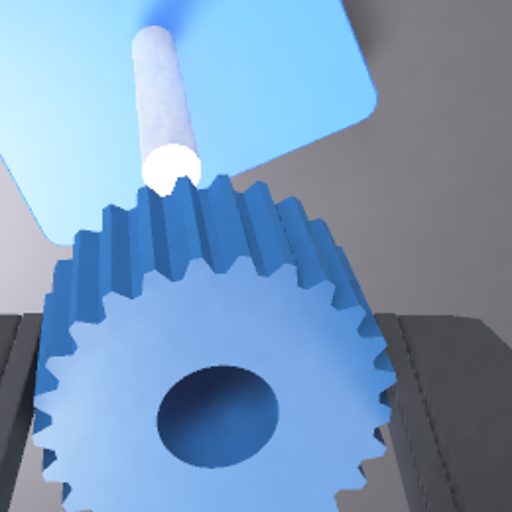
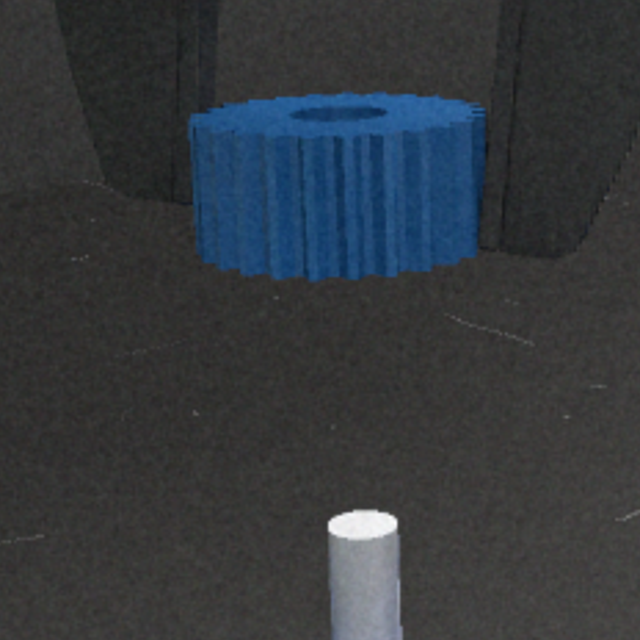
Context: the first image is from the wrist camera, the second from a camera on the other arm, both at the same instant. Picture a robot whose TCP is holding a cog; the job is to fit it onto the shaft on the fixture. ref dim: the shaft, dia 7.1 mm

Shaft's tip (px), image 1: (172, 171)
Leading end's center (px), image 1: (201, 315)
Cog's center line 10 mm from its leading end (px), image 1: (214, 393)
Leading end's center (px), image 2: (343, 244)
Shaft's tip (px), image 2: (362, 524)
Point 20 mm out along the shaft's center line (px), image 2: (355, 336)
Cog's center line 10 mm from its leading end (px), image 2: (339, 141)
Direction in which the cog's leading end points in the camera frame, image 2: [0.02, 0.97, 0.26]
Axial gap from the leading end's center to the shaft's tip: 29 mm
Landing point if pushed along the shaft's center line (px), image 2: (354, 527)
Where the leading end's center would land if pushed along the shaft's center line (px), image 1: (177, 164)
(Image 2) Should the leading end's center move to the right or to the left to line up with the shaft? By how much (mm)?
Right, 1 mm
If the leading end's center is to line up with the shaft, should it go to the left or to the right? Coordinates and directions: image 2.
Right
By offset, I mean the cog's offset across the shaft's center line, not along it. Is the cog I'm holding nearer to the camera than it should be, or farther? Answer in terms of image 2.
It's nearer than it should be.
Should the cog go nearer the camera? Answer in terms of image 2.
No
